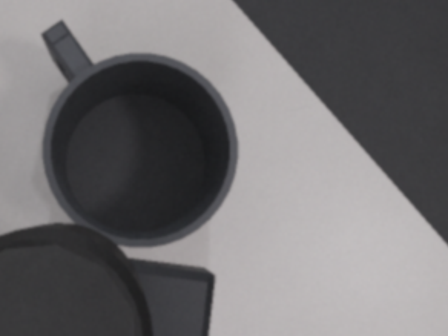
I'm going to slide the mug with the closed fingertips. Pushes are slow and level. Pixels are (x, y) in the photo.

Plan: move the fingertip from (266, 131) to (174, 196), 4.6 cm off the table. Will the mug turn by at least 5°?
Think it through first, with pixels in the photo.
In the photo, it goes mostly left.
The center of mass is at (130, 148).
The push's line passes below the center of mass.
Pushing left, below the center of mass, turns it clockwise.
Answer: Yes.
